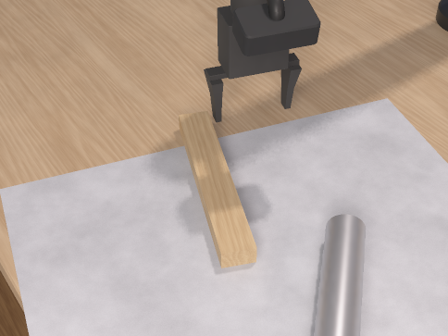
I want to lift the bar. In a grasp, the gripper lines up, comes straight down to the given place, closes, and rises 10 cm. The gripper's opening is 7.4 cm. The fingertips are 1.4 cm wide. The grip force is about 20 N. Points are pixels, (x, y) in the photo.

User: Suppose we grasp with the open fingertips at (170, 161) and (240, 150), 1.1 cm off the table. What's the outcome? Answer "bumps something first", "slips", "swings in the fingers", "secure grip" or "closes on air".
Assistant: secure grip
